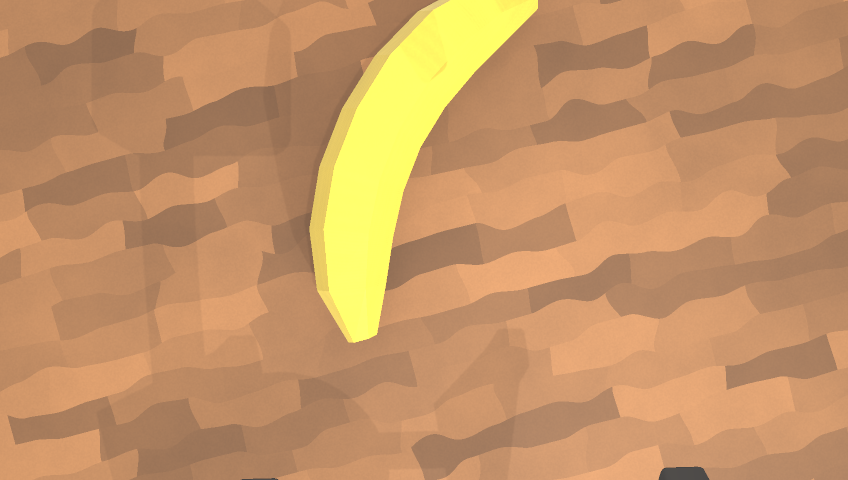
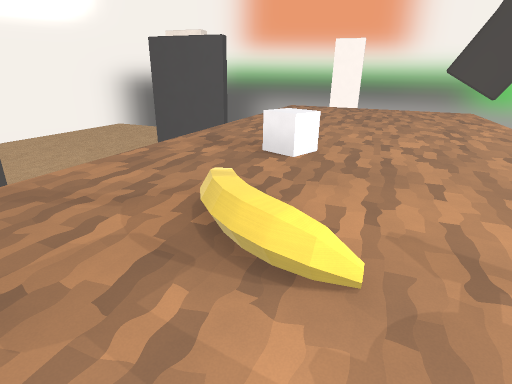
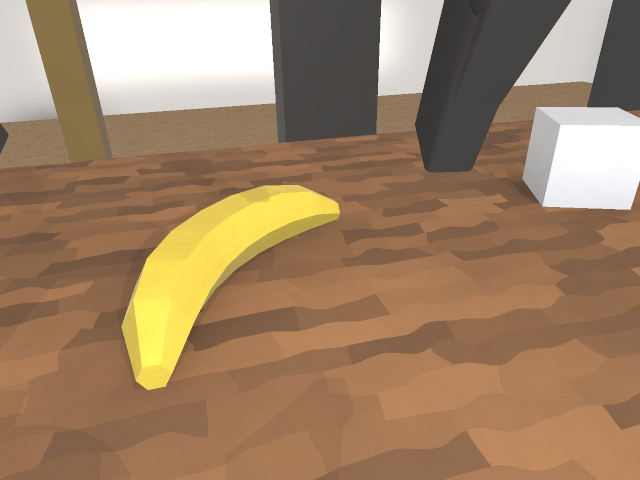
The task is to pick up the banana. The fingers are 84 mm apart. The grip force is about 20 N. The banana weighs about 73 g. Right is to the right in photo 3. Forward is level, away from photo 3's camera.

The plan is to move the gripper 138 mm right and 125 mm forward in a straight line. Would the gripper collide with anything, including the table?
No
